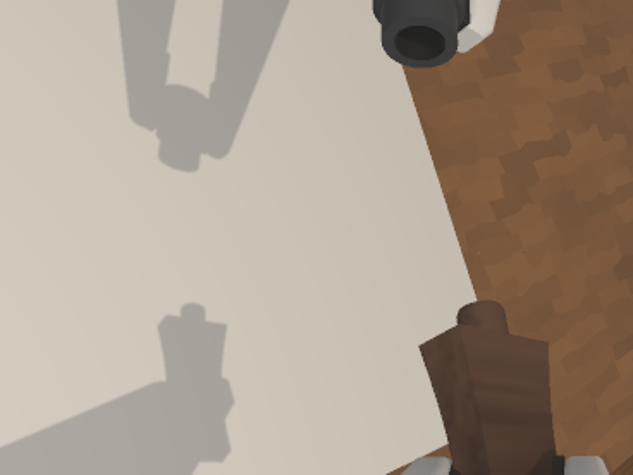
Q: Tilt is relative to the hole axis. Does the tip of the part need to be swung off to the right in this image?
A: Yes.
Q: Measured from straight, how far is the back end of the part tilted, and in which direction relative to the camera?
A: 3°, away from the camera
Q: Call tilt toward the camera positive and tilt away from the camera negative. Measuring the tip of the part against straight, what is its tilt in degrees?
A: +3°
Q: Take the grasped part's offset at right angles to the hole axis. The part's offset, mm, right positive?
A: 8.0 mm
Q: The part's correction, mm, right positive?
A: -8.0 mm
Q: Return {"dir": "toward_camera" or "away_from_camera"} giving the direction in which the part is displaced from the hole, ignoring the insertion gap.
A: {"dir": "away_from_camera"}
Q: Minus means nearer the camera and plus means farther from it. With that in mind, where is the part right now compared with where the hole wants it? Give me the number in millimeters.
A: +5.9 mm
